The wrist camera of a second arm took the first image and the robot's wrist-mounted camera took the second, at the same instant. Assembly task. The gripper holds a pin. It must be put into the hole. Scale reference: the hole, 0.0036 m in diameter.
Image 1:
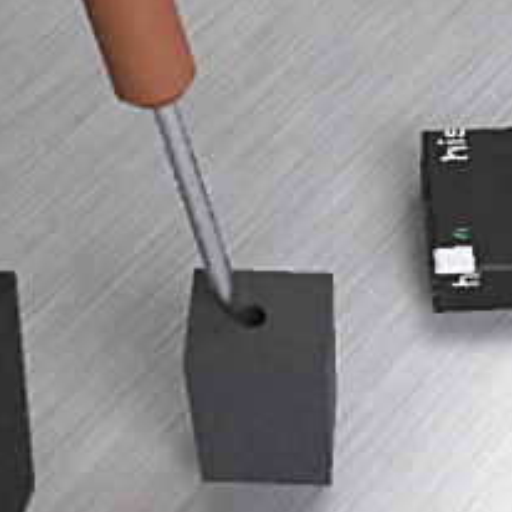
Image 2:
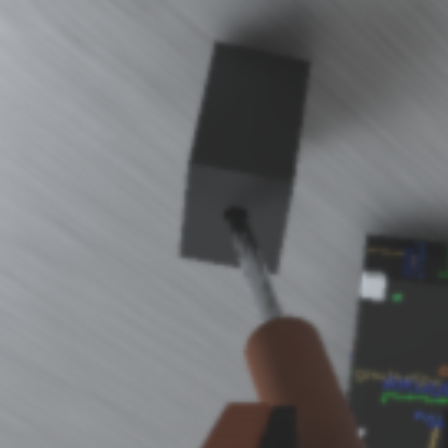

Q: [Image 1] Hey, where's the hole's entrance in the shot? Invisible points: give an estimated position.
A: [251, 316]
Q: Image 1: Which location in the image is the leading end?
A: [235, 320]
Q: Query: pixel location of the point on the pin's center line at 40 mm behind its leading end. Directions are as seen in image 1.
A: [143, 43]
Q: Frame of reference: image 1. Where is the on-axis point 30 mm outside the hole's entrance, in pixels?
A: [236, 160]
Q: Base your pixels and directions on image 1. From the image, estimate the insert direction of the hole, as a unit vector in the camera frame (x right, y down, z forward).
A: [0.00, 0.54, 0.84]
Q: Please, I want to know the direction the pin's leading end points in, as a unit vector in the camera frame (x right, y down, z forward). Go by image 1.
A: [0.21, 0.74, 0.64]
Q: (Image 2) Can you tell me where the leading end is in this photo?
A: [231, 206]
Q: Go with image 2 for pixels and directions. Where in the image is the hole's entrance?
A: [236, 216]
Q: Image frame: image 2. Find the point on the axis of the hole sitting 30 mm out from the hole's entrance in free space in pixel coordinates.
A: [209, 369]
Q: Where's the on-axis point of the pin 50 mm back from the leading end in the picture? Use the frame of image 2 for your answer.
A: [310, 423]
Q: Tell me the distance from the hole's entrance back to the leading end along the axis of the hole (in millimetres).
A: 0 mm
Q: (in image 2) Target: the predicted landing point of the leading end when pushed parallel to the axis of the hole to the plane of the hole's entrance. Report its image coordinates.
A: [231, 205]
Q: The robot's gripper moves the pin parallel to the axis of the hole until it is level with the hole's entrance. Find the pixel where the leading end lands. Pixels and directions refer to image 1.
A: [235, 321]
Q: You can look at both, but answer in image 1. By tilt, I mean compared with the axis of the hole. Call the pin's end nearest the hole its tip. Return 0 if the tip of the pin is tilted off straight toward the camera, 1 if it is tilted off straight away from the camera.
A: 0
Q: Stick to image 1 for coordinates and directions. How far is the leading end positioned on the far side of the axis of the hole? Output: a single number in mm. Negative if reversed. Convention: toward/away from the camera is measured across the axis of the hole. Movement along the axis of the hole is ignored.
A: -1
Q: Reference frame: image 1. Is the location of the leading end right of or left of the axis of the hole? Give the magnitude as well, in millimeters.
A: left, 2 mm
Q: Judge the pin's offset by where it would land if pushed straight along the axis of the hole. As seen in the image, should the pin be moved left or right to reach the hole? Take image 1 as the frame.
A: Right
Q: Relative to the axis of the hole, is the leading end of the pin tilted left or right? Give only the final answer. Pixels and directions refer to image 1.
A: right
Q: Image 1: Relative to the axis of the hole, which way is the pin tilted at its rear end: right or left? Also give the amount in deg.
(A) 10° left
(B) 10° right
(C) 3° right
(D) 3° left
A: A
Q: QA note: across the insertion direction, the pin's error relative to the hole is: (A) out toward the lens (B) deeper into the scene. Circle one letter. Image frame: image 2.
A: A
